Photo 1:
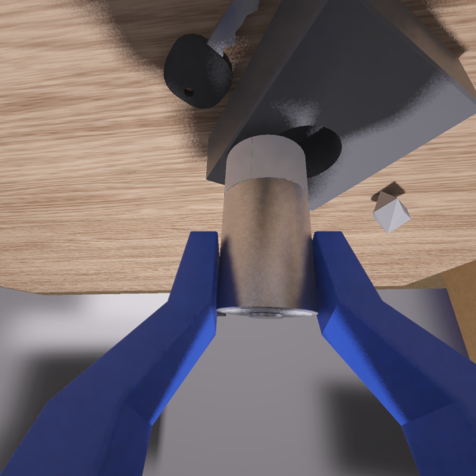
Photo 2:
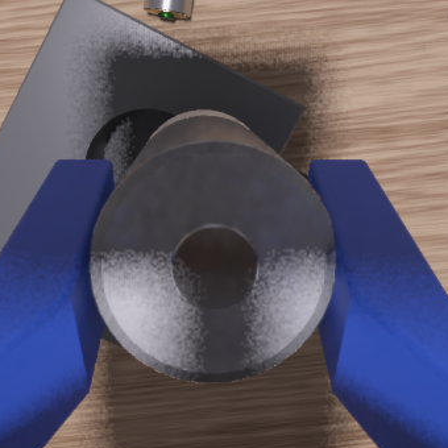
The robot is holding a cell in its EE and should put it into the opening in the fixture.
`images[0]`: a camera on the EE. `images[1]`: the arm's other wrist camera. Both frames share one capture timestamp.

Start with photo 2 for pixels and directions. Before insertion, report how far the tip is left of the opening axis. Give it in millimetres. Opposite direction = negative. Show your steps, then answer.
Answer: Tip at (203, 173), opening at (147, 171)
Gap along the axis ≈ 3.5 mm
Pushed straight in, it lands at (203, 170)
Its miss has a component of 56.4 px right
Scale that way ≈ 3.75 px/mm
Offset = 56.4 / 3.75 = 15.0 mm
Final answer: -15.0
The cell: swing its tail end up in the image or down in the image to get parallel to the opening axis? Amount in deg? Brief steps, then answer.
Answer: Tip at (203, 173)
50 mm back along its center line: (211, 237)
If it were straight, that would be at (198, 237)
The difference has a component of 0.1 px up in the image
At about 6.35 px/mm, that's 0.1 / 6.35 = 0.0 mm
Its tail end leans asin(0.0 / 50) = 0° that way
Final answer: 0°
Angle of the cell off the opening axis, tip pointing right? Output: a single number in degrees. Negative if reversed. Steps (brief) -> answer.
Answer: Tip at (203, 173)
50 mm back along its center line: (211, 237)
If it were straight, that would be at (198, 237)
The difference has a component of 13.1 px right
At about 6.46 px/mm, that's 13.1 / 6.46 = 2.0 mm
Its tail end leans asin(2.0 / 50) = 2° that way, so its tip points left
Final answer: -2
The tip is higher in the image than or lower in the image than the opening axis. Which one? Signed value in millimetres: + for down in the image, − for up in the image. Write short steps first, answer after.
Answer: Tip at (203, 173), opening at (147, 171)
Gap along the axis ≈ 3.5 mm
Pushed straight in, it lands at (203, 170)
Its miss has a component of 0.9 px up in the image
Scale that way ≈ 3.71 px/mm
Offset = 0.9 / 3.71 = 0.2 mm
Final answer: -0.2
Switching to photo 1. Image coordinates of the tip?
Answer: (265, 164)
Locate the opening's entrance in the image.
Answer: (299, 157)
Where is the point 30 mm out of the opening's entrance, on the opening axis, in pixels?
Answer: (307, 219)
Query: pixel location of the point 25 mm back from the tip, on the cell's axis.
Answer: (265, 216)
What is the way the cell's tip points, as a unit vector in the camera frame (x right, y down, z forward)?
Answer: [0.04, -0.93, 0.38]
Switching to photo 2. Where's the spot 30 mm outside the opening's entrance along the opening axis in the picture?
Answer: (127, 200)
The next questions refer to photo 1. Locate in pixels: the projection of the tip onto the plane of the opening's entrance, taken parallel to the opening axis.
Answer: (264, 157)
